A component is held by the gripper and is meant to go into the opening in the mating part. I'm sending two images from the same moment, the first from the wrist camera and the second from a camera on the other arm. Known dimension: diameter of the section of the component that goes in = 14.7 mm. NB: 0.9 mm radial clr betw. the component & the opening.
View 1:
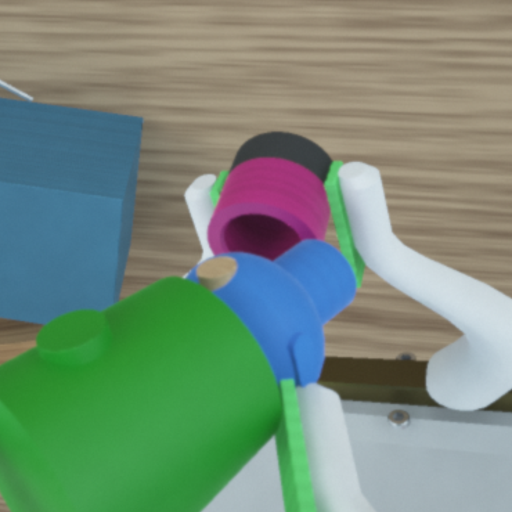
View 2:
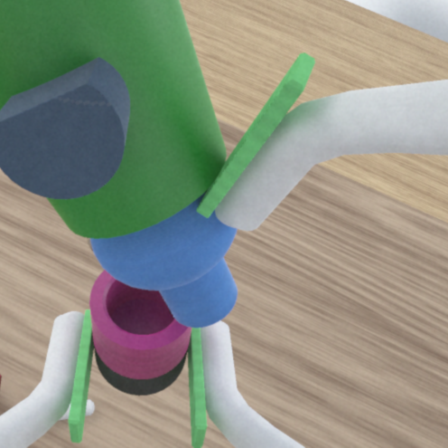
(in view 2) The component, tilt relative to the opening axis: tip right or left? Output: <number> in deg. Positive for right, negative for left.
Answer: +28
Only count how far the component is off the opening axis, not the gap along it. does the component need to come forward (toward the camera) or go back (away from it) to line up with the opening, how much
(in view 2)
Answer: back, 1 mm
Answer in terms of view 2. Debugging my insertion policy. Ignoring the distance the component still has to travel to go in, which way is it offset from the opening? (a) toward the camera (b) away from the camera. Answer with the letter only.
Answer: a
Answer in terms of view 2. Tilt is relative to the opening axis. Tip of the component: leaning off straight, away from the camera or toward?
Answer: Toward
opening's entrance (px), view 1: (262, 245)
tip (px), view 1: (325, 271)
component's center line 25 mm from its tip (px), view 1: (237, 338)
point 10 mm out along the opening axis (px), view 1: (251, 281)
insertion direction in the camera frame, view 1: [0.34, -0.61, 0.71]
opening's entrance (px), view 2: (142, 298)
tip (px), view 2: (205, 301)
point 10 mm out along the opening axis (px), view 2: (143, 272)
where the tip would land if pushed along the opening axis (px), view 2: (202, 312)
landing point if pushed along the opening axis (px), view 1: (329, 254)
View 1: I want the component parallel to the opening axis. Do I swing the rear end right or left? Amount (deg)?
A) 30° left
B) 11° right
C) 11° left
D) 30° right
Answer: D
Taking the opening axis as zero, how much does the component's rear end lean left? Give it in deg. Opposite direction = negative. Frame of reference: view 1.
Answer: +30
